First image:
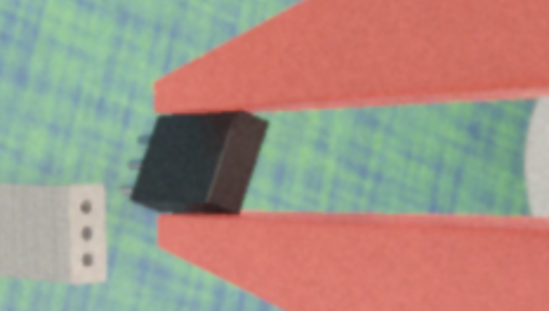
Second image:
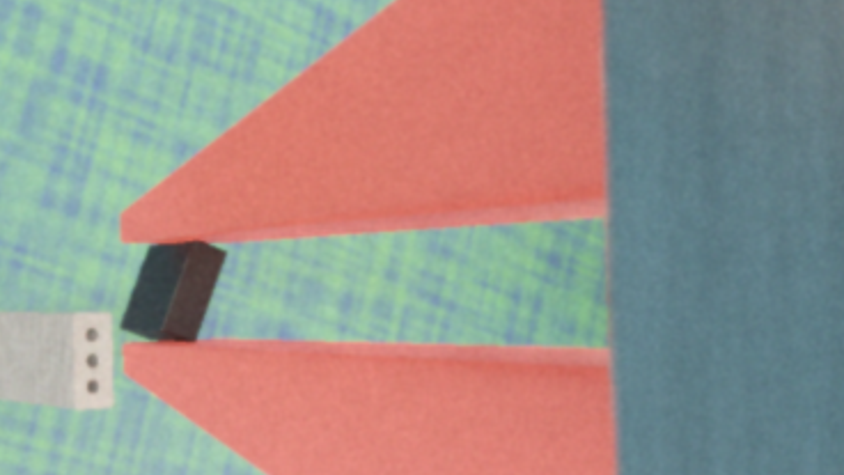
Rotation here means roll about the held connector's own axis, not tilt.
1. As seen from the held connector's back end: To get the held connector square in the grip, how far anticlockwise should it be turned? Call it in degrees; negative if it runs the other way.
22

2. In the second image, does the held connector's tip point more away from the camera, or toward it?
away
